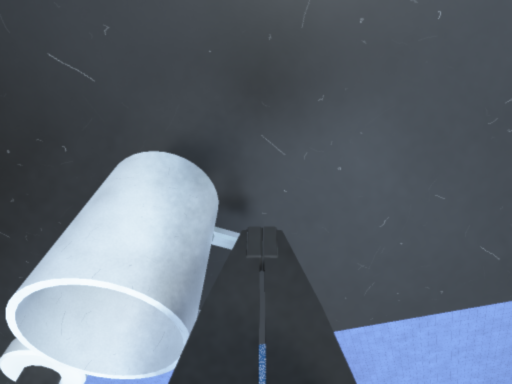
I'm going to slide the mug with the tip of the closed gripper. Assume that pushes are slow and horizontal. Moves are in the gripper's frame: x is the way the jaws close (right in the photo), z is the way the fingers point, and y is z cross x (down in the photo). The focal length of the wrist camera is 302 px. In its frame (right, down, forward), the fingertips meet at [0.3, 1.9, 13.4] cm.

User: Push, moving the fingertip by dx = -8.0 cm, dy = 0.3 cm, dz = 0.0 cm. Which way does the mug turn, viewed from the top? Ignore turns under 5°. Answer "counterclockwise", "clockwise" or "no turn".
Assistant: counterclockwise

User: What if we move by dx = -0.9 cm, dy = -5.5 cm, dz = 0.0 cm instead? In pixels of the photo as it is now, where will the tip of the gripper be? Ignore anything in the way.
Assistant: [234, 114]

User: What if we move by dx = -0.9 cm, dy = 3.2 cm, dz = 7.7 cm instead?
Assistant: [249, 194]

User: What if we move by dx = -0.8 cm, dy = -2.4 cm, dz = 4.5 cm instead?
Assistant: [245, 139]

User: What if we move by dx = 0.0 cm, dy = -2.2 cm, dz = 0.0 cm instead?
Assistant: [261, 193]

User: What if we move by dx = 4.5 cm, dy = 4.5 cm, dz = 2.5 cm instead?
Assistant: [338, 261]

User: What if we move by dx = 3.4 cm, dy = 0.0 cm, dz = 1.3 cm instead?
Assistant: [333, 215]

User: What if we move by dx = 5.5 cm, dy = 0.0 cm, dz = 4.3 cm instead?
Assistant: [359, 181]
